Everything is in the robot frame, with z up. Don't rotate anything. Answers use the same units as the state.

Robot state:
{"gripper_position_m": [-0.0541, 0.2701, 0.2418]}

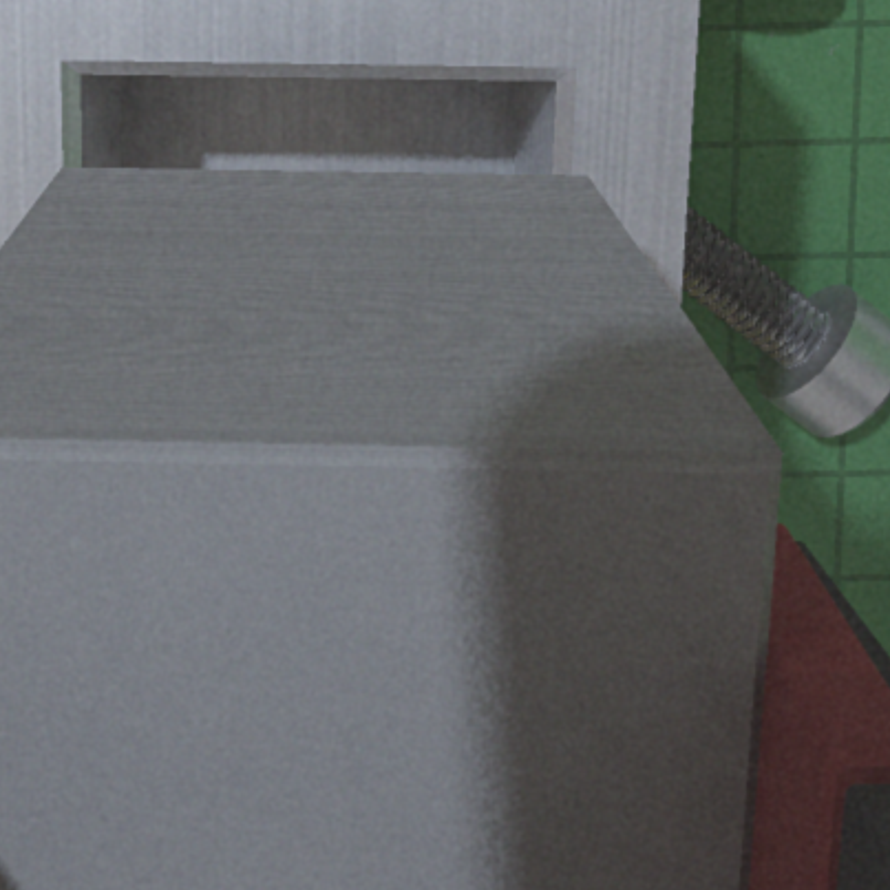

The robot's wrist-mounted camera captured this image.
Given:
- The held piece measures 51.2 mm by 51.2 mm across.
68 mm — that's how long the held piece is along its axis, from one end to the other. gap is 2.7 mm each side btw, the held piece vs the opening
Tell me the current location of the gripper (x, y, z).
[-0.0541, 0.2701, 0.2418]

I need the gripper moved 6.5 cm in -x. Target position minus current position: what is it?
[-0.0650, 0.0000, 0.0000]
